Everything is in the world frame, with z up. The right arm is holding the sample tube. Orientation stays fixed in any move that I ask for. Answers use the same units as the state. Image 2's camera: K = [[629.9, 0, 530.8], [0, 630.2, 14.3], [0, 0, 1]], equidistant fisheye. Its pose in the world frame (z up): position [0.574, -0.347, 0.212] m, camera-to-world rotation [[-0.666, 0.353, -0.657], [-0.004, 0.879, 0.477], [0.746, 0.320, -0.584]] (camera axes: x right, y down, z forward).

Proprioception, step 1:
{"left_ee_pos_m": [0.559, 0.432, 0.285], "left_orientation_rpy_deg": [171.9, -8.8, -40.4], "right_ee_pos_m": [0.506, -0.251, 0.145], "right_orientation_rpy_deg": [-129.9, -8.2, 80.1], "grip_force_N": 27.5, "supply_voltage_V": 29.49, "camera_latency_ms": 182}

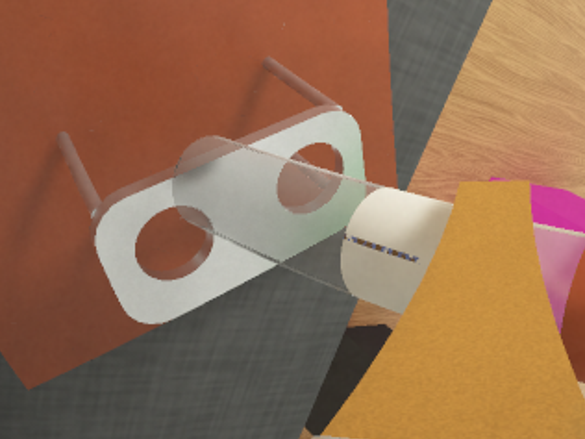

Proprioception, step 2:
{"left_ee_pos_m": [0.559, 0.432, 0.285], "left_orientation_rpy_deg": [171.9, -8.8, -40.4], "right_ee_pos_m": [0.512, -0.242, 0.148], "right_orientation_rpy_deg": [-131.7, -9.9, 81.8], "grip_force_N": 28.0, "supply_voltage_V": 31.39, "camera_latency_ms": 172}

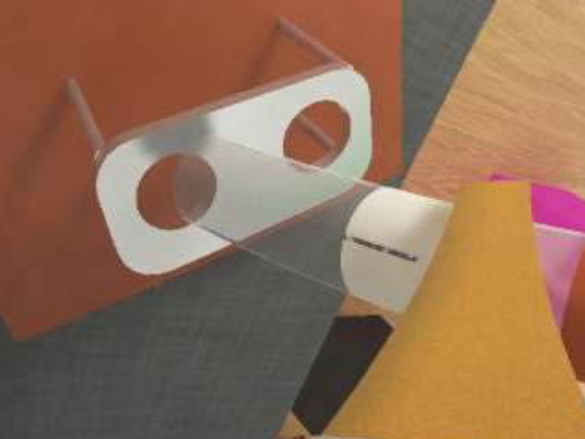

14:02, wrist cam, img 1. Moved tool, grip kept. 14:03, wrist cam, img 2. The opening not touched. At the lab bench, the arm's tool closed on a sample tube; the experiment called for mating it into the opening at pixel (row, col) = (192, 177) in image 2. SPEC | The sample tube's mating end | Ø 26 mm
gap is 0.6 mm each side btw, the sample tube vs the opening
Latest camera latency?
172 ms
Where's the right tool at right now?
[0.512, -0.242, 0.148]
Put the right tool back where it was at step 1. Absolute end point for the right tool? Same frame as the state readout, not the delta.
[0.506, -0.251, 0.145]
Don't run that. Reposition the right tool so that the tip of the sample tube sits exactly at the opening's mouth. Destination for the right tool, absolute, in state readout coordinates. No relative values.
[0.520, -0.232, 0.135]
